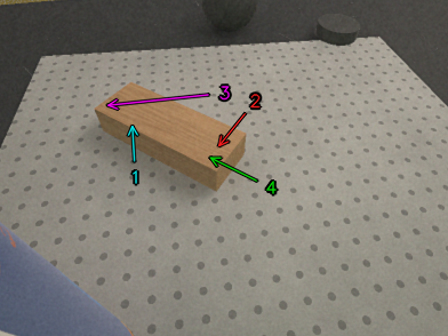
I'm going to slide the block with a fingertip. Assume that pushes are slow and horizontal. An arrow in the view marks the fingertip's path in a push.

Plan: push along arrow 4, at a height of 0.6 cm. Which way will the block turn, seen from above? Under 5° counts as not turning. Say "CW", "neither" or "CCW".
neither
